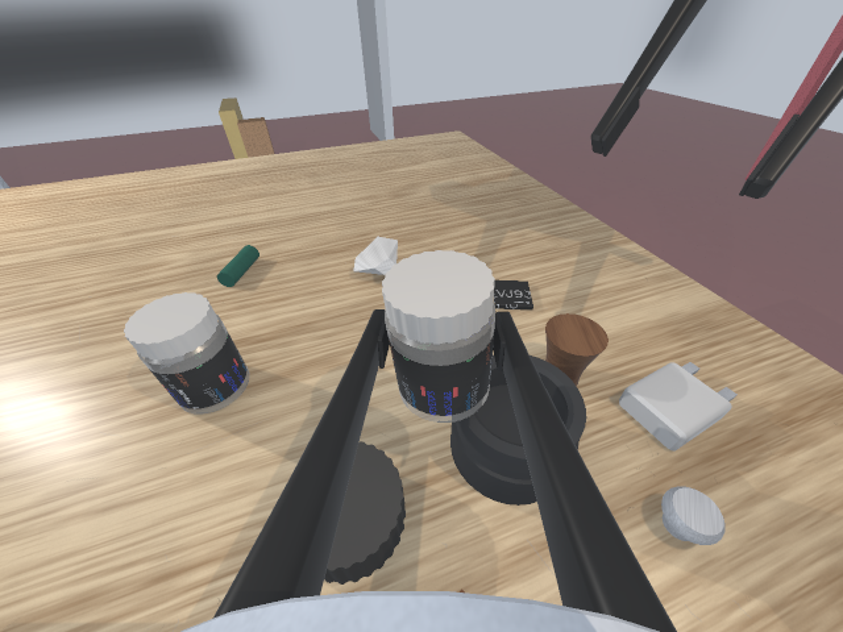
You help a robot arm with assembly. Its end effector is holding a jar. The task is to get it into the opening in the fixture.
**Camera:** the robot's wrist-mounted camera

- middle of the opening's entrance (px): [520, 399]
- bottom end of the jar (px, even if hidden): [443, 385]
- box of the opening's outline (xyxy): [473, 363, 569, 442]
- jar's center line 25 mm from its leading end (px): [441, 349]
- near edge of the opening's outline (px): [517, 441]
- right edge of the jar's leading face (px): [484, 391]
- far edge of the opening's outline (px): [522, 364]
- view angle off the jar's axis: 36.7 deg
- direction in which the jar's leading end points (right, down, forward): [0.08, 0.74, 0.67]
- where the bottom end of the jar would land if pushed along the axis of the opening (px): [443, 390]
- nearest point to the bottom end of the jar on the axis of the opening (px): [521, 394]
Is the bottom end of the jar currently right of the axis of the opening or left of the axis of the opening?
left
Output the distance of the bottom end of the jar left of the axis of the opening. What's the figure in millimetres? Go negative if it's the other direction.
36.1
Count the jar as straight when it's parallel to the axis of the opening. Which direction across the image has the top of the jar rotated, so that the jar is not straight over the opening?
Left
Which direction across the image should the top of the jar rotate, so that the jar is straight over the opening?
Right
